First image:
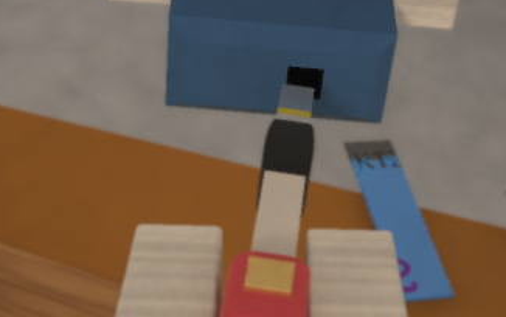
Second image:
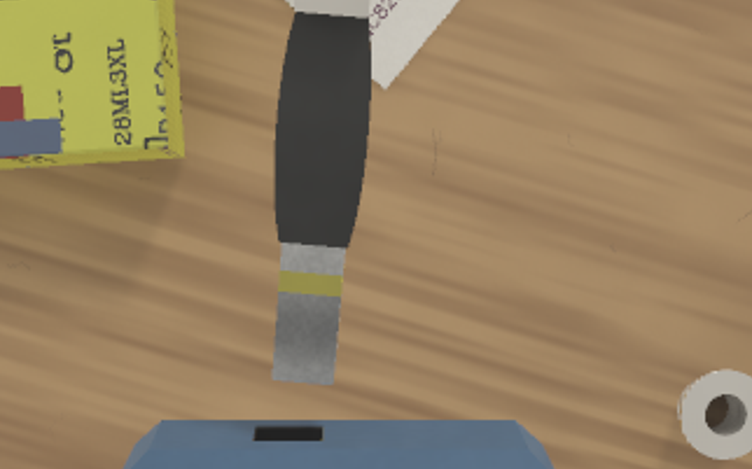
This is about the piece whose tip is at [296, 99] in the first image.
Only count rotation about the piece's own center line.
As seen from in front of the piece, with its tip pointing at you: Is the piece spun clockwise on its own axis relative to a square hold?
No
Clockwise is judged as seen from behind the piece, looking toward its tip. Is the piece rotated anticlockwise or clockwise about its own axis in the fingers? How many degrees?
Clockwise, 5°
